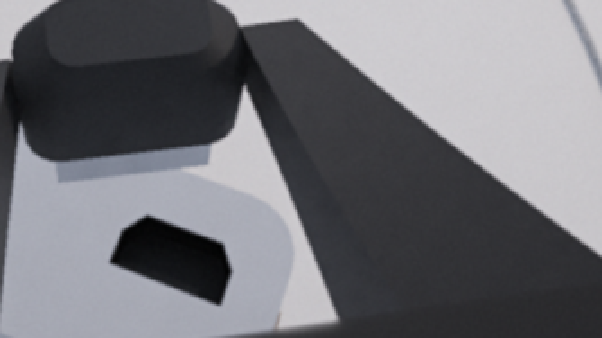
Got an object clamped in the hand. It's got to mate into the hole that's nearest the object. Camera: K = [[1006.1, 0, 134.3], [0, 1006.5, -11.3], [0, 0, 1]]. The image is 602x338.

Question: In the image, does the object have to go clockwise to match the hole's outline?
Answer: Yes.

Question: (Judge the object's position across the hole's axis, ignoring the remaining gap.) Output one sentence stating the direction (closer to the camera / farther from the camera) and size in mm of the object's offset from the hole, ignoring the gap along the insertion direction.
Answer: The object is 1.4 mm farther from the camera.

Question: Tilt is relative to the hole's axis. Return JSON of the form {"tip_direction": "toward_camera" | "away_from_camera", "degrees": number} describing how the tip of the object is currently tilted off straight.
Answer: {"tip_direction": "toward_camera", "degrees": 2}

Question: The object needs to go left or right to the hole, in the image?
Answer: Right

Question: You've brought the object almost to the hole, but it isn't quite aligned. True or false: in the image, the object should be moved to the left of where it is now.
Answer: False

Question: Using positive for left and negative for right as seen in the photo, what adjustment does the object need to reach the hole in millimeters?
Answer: -5.9 mm
